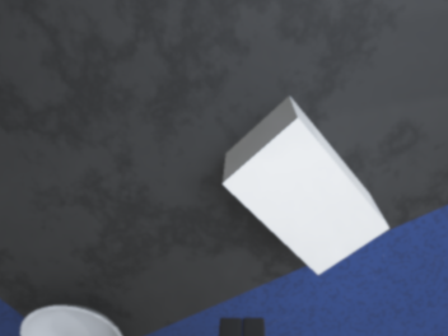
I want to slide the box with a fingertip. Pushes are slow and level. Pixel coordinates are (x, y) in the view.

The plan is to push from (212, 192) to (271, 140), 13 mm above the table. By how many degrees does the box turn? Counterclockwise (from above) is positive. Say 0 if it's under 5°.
-40
